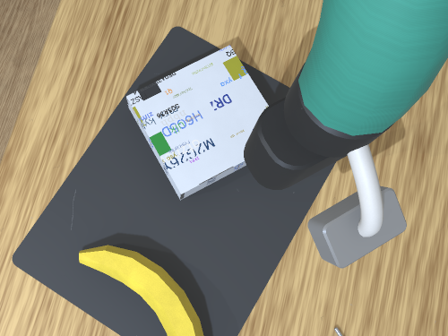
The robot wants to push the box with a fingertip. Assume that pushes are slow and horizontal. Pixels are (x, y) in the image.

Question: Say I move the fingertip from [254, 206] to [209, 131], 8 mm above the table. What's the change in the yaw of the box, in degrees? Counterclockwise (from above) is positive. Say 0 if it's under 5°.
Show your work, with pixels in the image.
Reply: In the image, it goes mostly up.
The center of mass is at [205, 121].
The push's line passes through the center of mass.
Pushing up, through the center of mass, slides it with almost no turn.
Answer: 0
